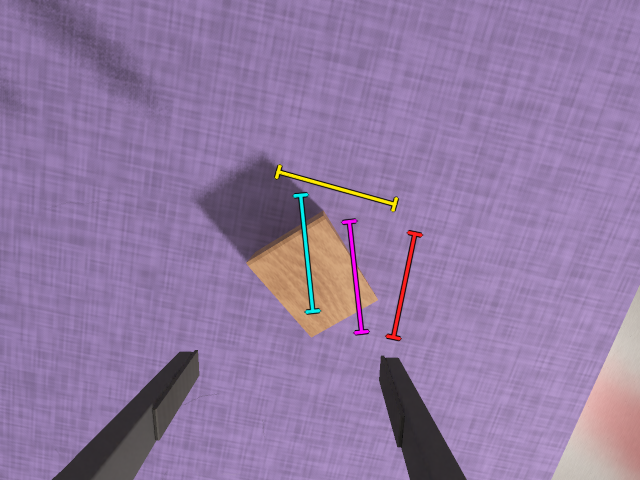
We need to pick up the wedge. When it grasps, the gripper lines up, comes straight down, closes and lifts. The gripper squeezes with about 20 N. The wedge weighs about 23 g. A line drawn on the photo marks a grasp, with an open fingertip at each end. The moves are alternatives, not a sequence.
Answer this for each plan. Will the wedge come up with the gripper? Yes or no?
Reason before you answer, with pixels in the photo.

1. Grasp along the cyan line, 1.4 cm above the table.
Open fingertips: [300, 195] and [312, 311]
Way in: clear.
The fingers overlap it by 0.9 cm from their tips.
They meet a corner or a slope.
That's too steep for friction to hold.
Answer: No

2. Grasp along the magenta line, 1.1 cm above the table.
Open fingertips: [349, 221] and [361, 332]
Way in: clear.
The fingers overlap it by 0.6 cm from their tips.
They meet a corner or a slope.
That's too steep for friction to hold.
Answer: No
